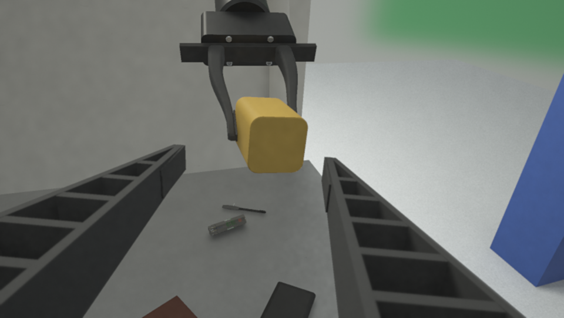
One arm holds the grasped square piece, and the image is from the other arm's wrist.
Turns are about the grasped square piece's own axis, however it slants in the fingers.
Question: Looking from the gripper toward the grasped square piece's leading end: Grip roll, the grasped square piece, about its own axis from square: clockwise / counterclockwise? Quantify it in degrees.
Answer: counterclockwise, 5°
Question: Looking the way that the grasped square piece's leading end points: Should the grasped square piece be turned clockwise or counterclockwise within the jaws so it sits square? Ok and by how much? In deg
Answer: clockwise, 5°
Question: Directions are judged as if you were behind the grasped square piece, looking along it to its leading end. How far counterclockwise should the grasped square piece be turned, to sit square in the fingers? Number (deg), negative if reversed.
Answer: -5
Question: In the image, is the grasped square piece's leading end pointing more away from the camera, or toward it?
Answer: toward
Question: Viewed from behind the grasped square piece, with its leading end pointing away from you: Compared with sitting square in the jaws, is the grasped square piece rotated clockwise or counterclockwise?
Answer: counterclockwise
